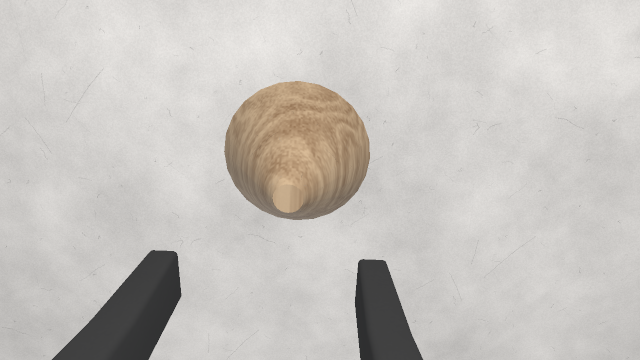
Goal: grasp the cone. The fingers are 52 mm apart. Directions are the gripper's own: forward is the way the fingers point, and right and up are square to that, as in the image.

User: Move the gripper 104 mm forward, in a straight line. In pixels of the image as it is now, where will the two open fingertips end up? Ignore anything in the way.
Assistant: [243, 160] and [343, 164]

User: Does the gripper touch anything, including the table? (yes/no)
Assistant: yes

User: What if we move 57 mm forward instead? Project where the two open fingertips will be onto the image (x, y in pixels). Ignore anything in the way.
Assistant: [223, 196] and [347, 202]

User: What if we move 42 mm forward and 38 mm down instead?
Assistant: [218, 295] and [343, 300]

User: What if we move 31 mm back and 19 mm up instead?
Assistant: [124, 282] and [372, 292]

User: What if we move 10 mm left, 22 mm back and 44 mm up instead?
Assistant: [77, 153] and [328, 163]
